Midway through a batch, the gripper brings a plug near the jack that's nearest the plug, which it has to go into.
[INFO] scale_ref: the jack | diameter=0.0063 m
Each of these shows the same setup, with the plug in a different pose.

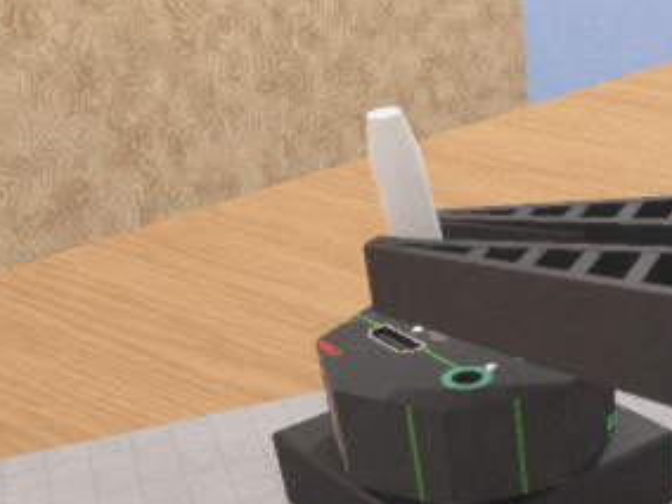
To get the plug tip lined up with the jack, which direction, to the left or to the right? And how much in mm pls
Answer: 3.5 mm right

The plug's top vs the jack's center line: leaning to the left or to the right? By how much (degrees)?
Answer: 7° left

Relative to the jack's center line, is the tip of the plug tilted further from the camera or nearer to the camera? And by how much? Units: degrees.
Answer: 2° further

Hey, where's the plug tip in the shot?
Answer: [443, 337]

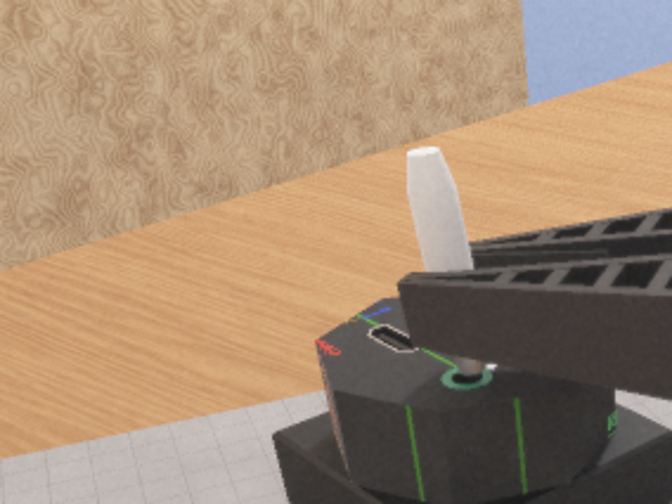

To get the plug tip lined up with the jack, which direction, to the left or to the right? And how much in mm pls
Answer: 1.2 mm left

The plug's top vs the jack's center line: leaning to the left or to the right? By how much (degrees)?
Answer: 5° left

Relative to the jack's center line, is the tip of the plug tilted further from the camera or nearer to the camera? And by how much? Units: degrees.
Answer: 4° nearer

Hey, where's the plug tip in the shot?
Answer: [472, 372]

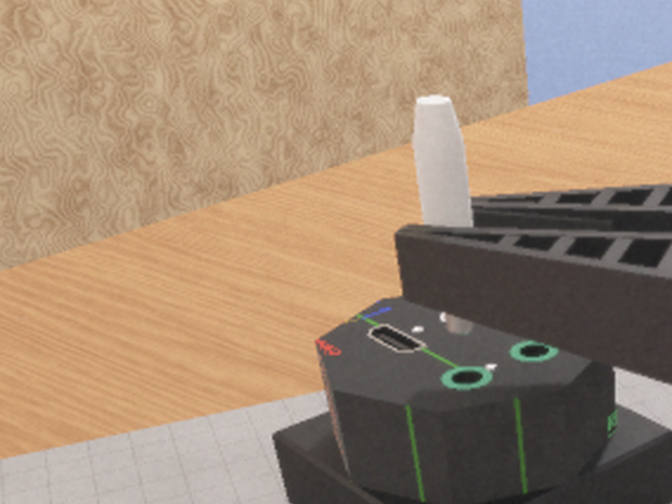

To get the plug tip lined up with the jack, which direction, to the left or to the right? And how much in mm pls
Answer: 0.0 mm

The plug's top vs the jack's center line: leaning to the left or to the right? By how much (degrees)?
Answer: 0°

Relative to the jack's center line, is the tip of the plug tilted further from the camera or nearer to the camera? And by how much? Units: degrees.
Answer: 0°

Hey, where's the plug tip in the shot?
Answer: [461, 331]

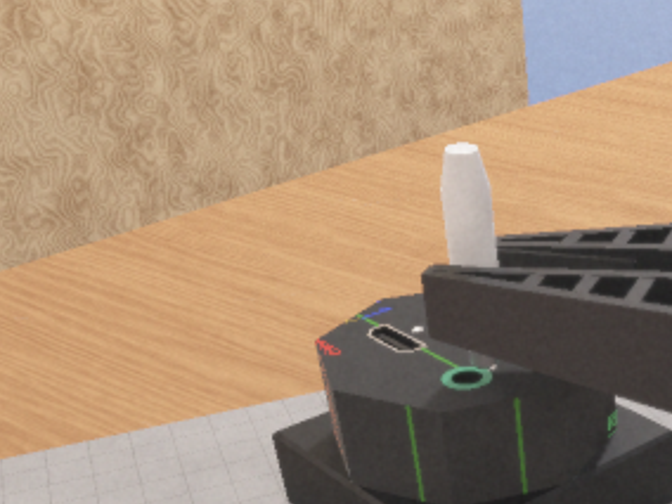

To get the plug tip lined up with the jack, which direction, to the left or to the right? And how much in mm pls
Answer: 3.7 mm left

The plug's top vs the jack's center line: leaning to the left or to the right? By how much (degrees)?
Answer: 0°

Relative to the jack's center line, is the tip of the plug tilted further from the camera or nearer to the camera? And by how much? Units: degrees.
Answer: 3° further

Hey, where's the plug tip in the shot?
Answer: [484, 364]

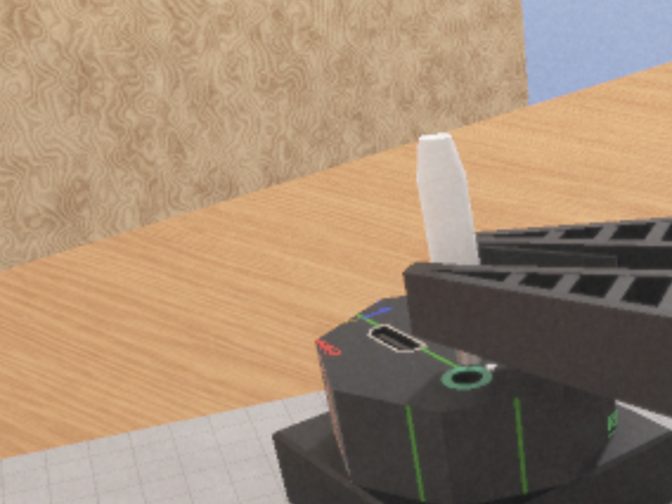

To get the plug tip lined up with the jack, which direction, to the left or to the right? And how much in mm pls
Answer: 1.2 mm left

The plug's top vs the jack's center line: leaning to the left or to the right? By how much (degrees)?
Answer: 2° left

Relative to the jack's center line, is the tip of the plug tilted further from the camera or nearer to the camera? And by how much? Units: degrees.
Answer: 7° nearer

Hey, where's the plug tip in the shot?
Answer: [471, 364]
